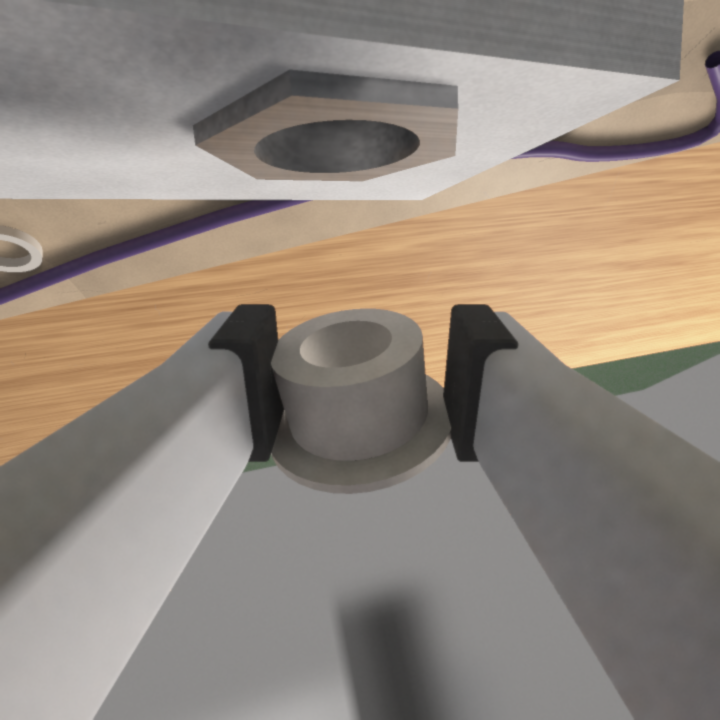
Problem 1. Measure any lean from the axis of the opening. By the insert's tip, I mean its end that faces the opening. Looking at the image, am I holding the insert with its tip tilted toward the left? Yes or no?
Yes
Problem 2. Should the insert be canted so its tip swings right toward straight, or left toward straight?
Right
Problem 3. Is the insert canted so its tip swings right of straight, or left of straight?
Left
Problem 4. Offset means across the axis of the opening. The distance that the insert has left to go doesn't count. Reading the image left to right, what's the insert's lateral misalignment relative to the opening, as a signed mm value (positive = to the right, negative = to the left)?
-0.9 mm
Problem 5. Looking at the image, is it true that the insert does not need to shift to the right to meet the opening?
No
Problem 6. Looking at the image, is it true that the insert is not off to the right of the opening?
Yes
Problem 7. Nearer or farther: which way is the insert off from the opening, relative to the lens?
Nearer
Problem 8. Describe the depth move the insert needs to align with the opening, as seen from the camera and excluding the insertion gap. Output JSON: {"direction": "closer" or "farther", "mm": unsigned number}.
{"direction": "farther", "mm": 3.8}
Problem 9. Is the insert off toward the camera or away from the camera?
toward the camera
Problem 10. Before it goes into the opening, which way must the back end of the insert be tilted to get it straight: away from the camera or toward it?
The back end must be tilted 22° toward the camera.
